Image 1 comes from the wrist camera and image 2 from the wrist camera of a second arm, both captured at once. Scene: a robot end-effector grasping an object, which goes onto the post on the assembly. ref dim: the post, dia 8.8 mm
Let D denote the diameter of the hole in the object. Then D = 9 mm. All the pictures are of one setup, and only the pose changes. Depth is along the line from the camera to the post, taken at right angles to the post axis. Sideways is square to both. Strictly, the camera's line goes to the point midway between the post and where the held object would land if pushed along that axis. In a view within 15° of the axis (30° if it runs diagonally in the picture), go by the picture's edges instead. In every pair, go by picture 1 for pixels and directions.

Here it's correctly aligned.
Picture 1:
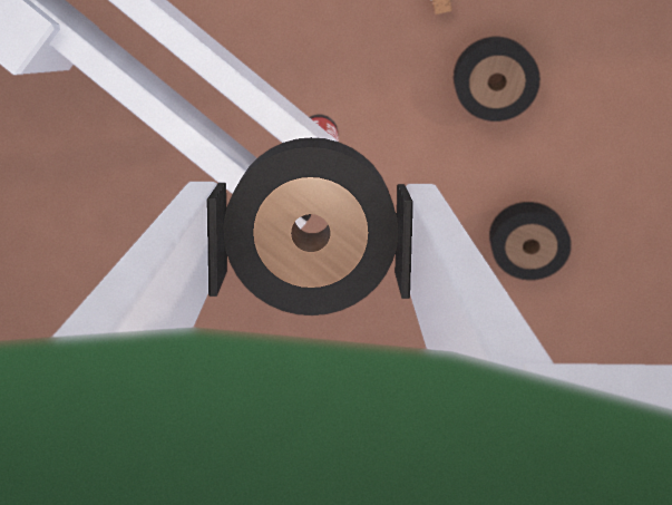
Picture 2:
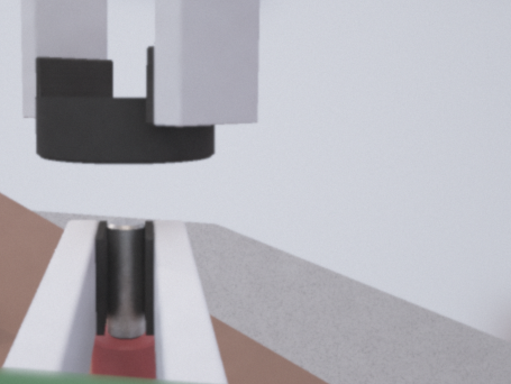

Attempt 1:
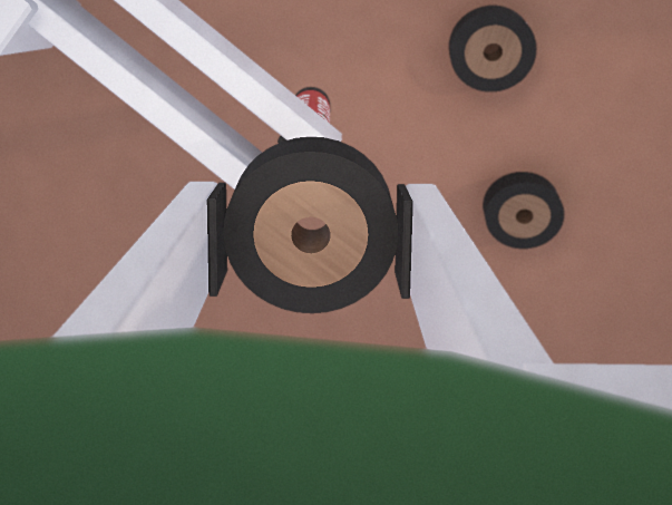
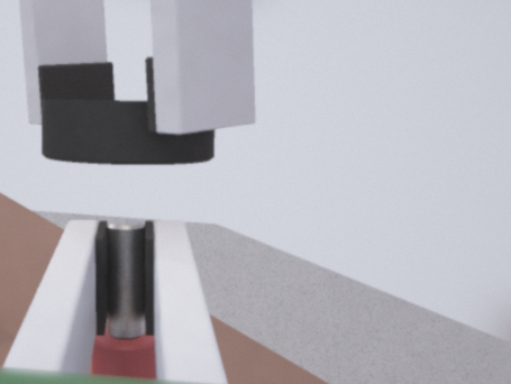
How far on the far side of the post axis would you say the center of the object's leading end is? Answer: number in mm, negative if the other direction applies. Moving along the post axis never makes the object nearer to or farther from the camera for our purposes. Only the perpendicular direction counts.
3

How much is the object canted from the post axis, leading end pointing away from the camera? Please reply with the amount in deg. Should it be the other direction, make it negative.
-1
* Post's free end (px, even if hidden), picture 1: (300, 181)
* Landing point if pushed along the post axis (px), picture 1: (313, 193)
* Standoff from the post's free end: 14 mm

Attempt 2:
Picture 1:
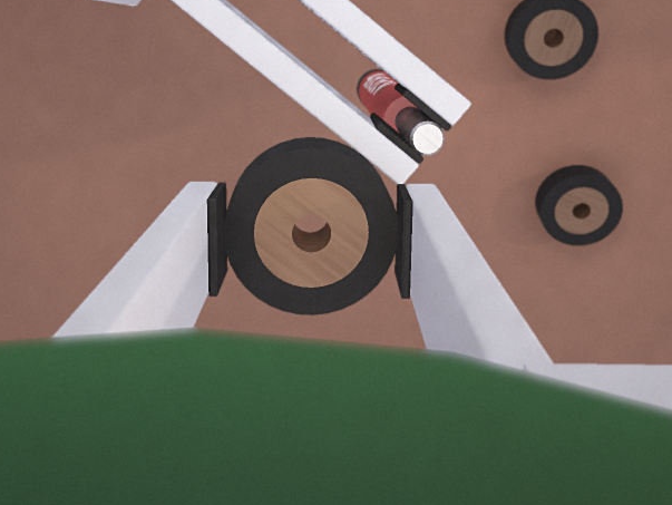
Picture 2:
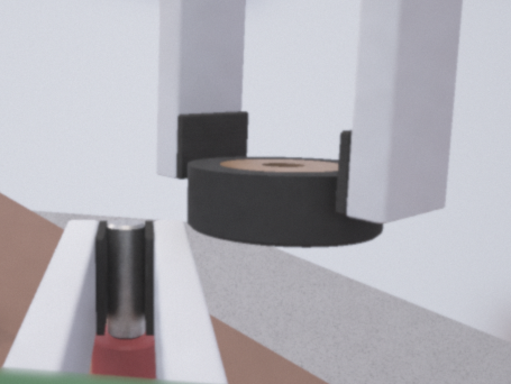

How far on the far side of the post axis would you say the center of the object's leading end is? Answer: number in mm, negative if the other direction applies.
6

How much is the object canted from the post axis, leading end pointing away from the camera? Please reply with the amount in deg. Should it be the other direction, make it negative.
-1
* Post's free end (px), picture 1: (427, 139)
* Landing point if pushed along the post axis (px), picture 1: (310, 213)
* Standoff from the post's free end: 1 mm

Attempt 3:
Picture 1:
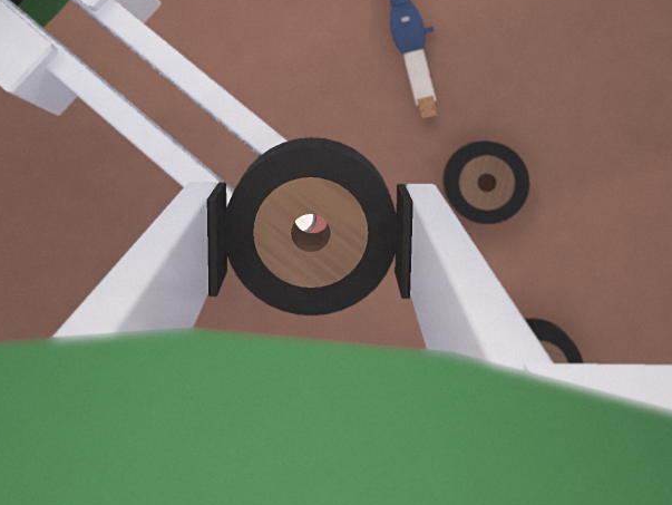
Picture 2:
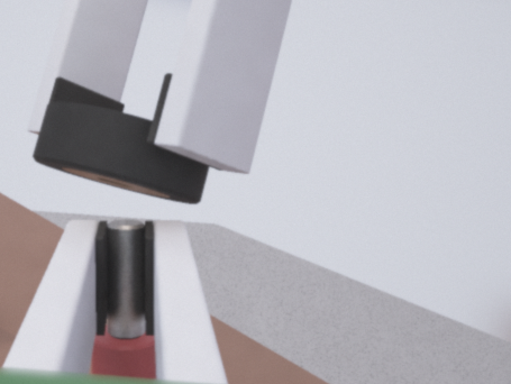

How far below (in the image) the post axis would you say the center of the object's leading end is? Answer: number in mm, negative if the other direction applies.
0

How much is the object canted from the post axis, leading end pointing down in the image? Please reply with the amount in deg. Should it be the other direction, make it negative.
-19
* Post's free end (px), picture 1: (298, 217)
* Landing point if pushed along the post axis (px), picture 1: (312, 216)
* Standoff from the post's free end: 9 mm

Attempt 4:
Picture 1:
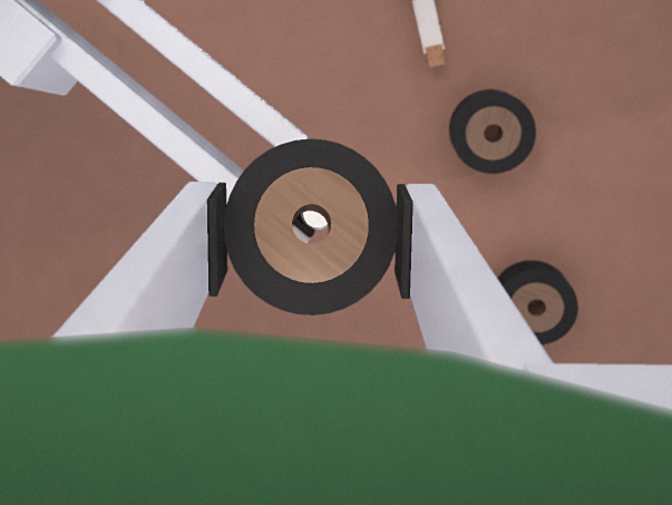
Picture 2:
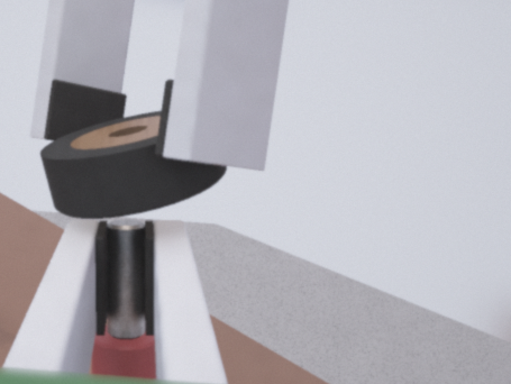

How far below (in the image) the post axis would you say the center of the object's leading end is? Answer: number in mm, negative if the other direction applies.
3

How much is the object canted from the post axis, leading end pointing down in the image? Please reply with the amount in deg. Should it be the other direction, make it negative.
15
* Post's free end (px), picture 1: (317, 213)
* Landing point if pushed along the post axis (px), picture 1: (310, 224)
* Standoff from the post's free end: 8 mm

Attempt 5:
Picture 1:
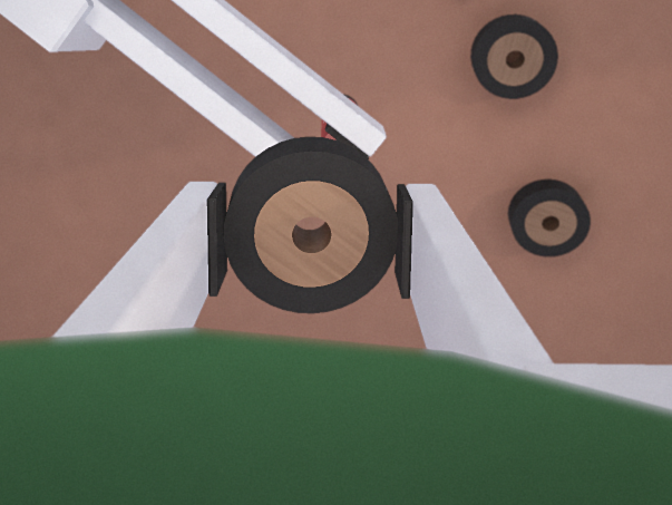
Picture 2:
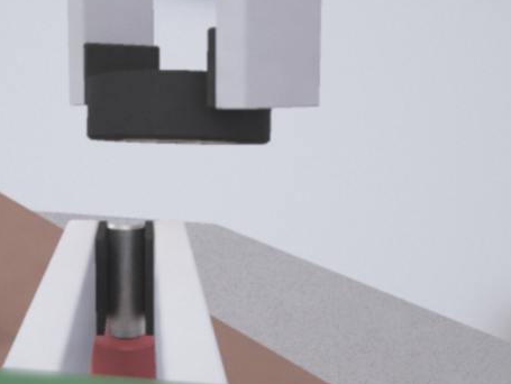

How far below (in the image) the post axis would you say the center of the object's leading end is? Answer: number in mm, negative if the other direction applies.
7

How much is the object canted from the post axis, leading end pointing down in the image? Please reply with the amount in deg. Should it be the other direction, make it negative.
-5
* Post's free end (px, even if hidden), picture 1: (348, 169)
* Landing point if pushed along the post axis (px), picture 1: (311, 192)
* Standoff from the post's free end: 19 mm
